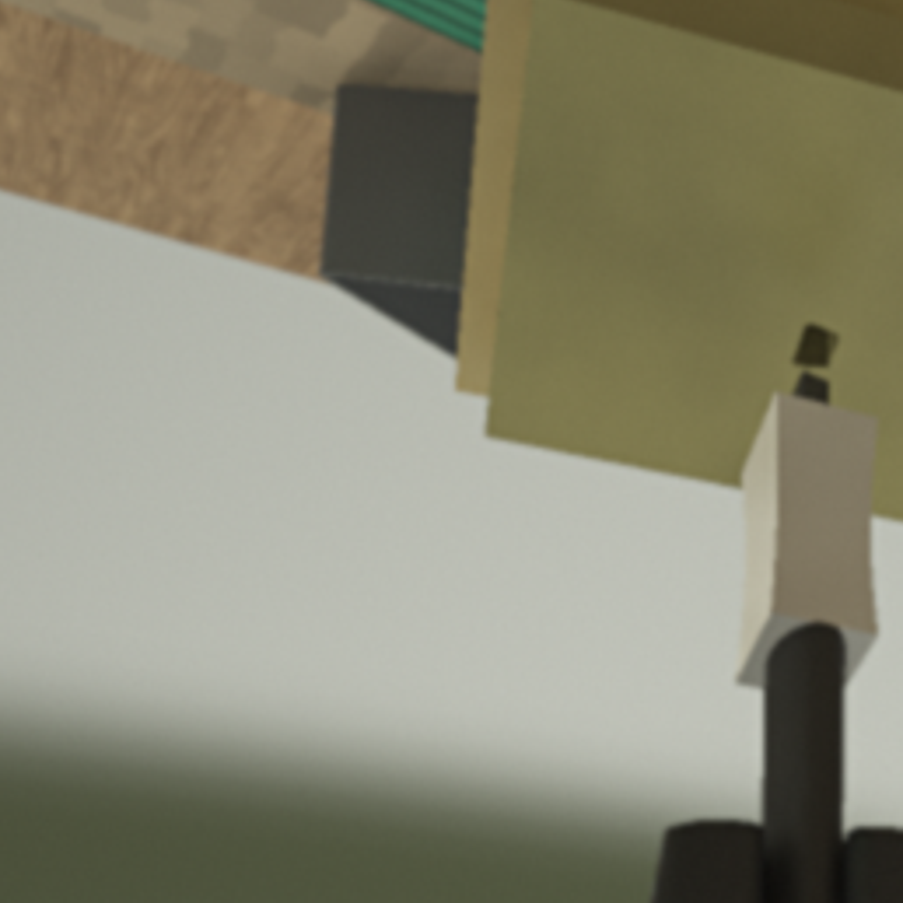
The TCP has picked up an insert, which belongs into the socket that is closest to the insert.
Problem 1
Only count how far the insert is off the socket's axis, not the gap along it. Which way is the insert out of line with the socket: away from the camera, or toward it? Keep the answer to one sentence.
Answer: It is out of line toward the camera.
